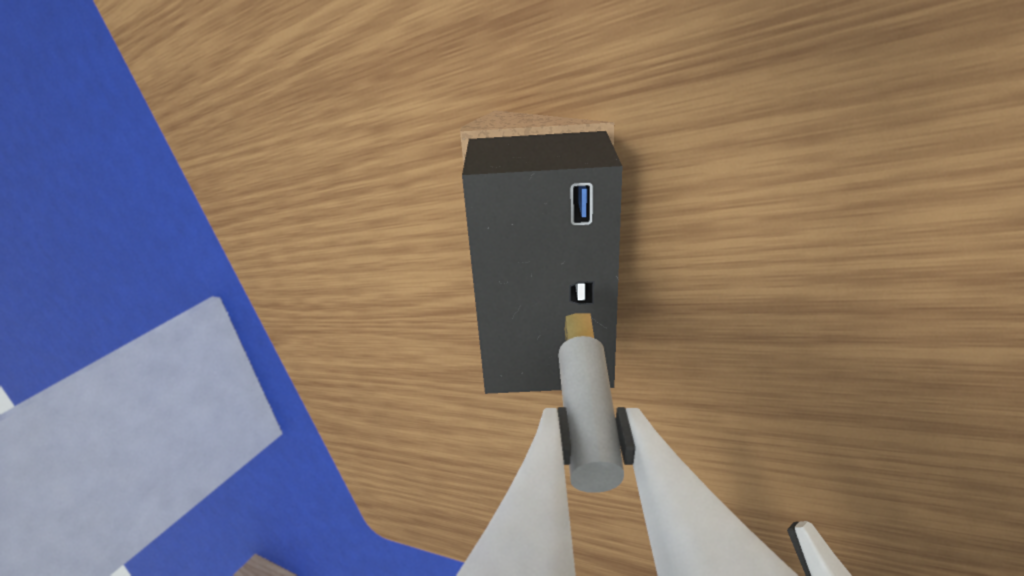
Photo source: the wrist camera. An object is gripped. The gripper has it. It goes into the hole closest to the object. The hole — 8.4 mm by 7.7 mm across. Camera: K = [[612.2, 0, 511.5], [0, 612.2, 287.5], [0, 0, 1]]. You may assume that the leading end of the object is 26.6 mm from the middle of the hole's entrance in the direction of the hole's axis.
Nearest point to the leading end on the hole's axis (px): (590, 338)
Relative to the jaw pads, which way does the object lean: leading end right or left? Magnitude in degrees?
0.9 degrees left
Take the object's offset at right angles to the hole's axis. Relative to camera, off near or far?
Near
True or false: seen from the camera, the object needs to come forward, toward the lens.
False
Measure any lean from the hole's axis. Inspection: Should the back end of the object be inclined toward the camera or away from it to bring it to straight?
The back end should be inclined 11.6° toward the camera.
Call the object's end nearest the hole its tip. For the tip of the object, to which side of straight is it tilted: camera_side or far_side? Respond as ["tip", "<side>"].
["tip", "camera_side"]
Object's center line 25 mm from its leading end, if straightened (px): (585, 374)
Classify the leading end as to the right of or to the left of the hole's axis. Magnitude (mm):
3 mm left
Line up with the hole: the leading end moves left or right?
Right
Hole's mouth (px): (581, 293)
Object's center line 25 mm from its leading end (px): (585, 387)
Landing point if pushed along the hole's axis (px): (569, 278)
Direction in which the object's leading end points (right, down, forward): [-0.01, -0.68, 0.74]
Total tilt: 11.7 degrees
